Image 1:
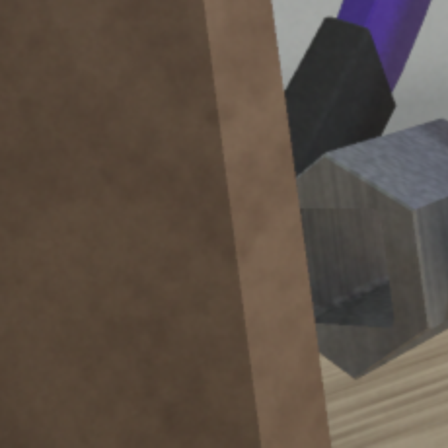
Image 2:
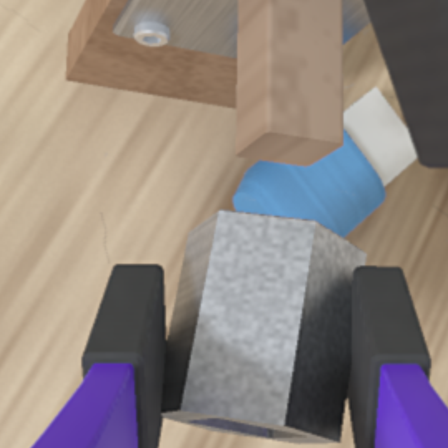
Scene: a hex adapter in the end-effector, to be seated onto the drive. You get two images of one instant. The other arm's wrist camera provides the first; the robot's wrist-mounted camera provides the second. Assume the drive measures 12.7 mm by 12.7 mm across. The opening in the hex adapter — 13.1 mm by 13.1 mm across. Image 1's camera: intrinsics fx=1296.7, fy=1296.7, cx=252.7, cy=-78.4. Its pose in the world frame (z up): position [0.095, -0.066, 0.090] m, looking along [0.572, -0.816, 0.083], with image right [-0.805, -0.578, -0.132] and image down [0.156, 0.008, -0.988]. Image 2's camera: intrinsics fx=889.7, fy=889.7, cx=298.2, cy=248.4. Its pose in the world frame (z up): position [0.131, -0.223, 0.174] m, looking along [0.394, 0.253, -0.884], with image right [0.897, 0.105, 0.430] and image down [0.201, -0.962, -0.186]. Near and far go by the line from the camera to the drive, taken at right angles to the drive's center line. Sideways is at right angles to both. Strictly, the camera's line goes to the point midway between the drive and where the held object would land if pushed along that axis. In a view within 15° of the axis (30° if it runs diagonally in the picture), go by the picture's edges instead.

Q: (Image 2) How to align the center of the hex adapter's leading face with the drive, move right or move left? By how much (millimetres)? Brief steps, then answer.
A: Leading end at (276, 241), drive at (288, 150)
Gap along the axis ≈ 15.2 mm
Pushed straight on, it lands at (277, 138)
Its miss has a component of 11.4 px left
Scale that way ≈ 6.79 px/mm
Offset = 11.4 / 6.79 = 1.7 mm
Answer: right, 1.7 mm
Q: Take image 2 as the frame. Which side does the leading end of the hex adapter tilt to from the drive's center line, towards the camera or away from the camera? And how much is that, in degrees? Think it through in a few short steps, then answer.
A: If it were straight, the hex adapter would be seen about 78° from end-on
It's seen about 73° from end-on
Its back end leans 78 - 73 = 5° towards the camera, so its leading end points away from the camera
Answer: away, 5°
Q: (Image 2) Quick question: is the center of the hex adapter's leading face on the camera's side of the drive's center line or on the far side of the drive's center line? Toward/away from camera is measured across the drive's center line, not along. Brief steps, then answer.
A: Image 2: leading end at (276, 241), drive at (288, 150)
Image 1: leading end at (338, 266), drive at (249, 342)
Let g be the gap along the axis, d the offset away from image 2's camera, and s the offset to the right in image 2
s ≈ -1.7 mm
In image 2 it looks 12.7 mm out along the axis: 0.95 g + 0.31 d = 12.7
In image 1 it looks 12.7 mm out along the axis: 0.55 g - 0.63 d - 0.55 s = 12.7
Solving: g = 15.1 mm, d = -5.5 mm
Answer: camera's side
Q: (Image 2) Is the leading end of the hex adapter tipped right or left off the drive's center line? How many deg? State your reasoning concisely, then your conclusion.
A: Leading end at (276, 241)
20 mm back along its center line: (253, 381)
If it were straight, that would be at (275, 384)
The difference has a component of 22.7 px left
At about 7.41 px/mm, that's 22.7 / 7.41 = 3.1 mm
Its back end leans asin(3.1 / 20) = 9° that way, so its leading end points right
Answer: right, 9°
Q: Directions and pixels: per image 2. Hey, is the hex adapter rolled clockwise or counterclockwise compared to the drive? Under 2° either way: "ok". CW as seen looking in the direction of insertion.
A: ok
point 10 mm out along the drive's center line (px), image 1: (293, 317)
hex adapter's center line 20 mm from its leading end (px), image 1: (430, 227)
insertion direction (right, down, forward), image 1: [-0.48, -0.01, -0.88]
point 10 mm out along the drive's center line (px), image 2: (288, 214)
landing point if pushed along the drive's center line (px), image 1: (276, 299)
